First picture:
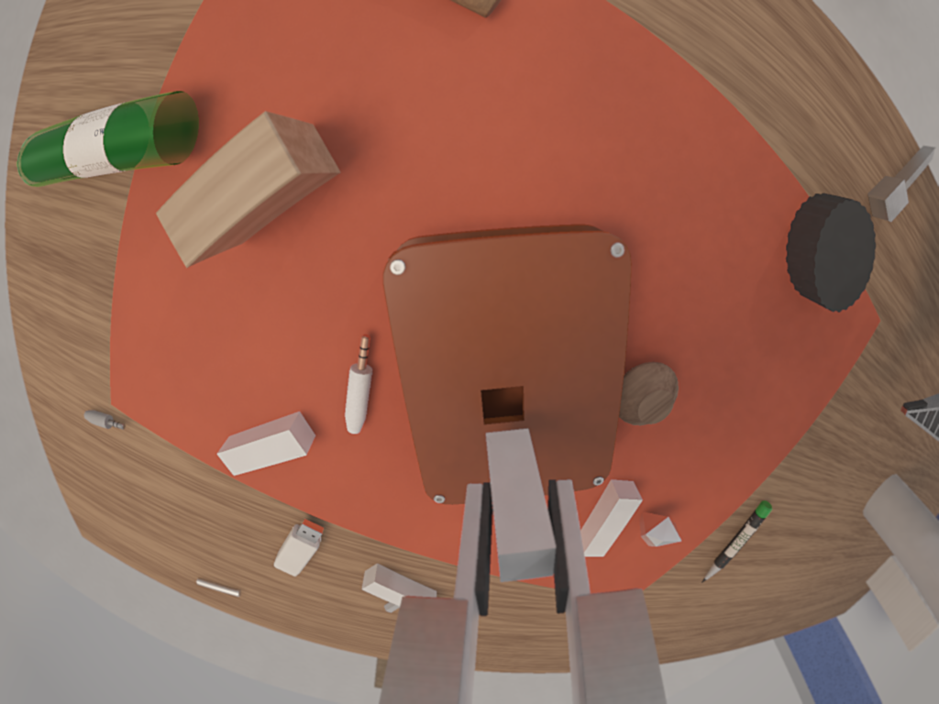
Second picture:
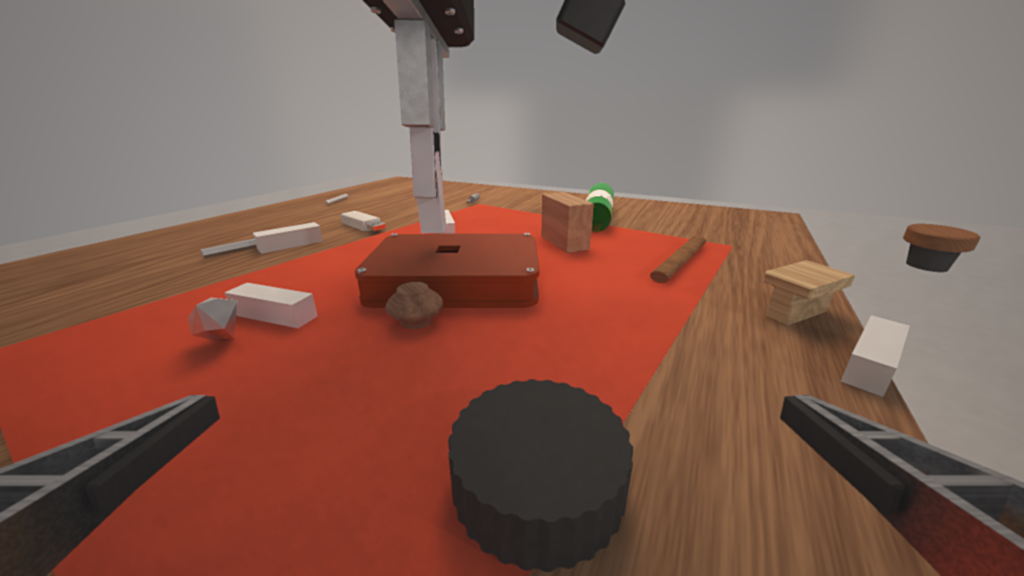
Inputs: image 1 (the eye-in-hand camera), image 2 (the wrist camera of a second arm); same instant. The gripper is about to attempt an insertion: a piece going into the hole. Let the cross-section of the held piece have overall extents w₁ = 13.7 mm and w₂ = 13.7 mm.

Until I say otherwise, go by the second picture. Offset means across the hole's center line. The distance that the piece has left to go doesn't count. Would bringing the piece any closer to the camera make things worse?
No
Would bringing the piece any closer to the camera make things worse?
No
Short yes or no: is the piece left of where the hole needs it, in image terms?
Yes
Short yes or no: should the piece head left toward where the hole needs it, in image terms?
No
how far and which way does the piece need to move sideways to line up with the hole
7.8 mm right
